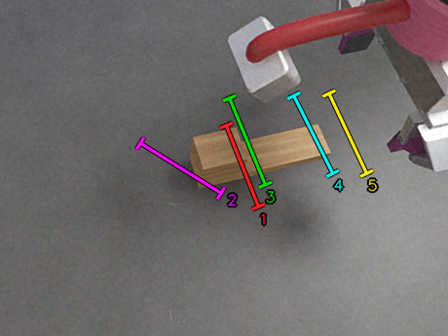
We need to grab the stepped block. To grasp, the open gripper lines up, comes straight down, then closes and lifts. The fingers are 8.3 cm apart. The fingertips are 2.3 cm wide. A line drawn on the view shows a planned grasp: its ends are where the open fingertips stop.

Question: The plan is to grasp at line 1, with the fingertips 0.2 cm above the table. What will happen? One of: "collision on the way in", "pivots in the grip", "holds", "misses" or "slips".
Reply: holds
